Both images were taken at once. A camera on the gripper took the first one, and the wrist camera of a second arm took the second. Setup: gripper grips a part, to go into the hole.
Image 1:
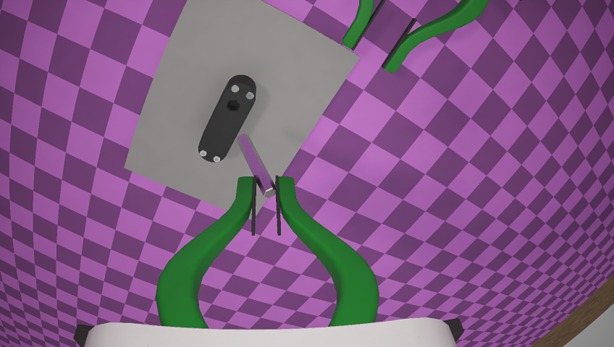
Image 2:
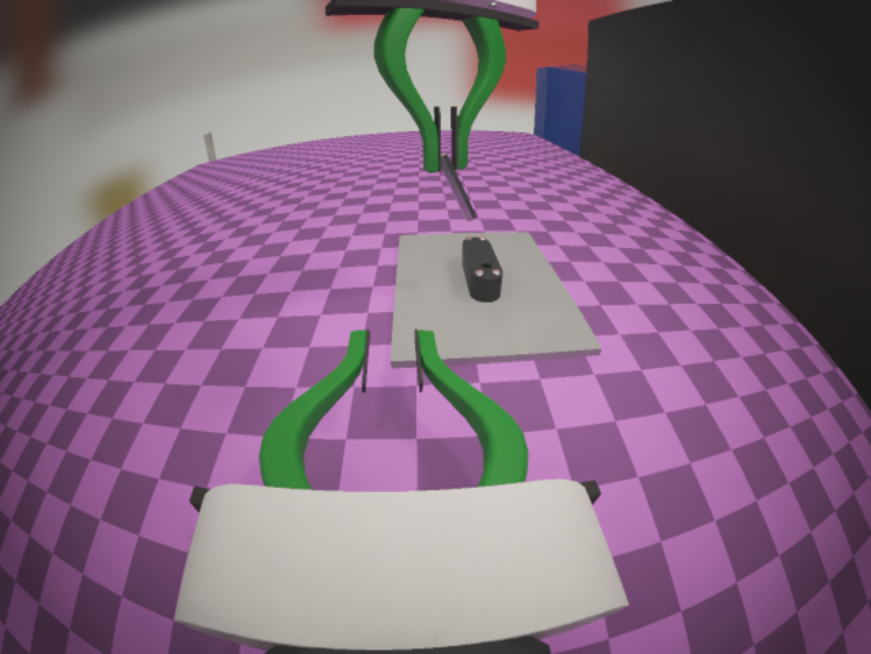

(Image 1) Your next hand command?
Tilt the part's back end 23° to the left and 9° nearer to the camera, pivoting on its tip. Turn it 14° clockwise, as seen from its back end. Move the part 9.2 mm to the left and 5.6 mm nearer to the camera. Then slide it straight in.
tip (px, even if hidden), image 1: [242, 138]
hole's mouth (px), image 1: [233, 105]
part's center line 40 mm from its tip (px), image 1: [268, 188]
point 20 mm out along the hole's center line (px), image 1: [229, 118]
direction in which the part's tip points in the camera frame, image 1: [-0.44, -0.68, 0.59]
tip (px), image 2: [471, 218]
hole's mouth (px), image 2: [486, 264]
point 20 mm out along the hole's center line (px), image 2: [488, 236]
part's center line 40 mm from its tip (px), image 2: [443, 160]
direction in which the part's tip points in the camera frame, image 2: [0.44, 0.71, 0.55]
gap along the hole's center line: 30.9 mm
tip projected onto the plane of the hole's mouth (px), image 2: [470, 263]
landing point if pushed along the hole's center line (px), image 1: [245, 116]
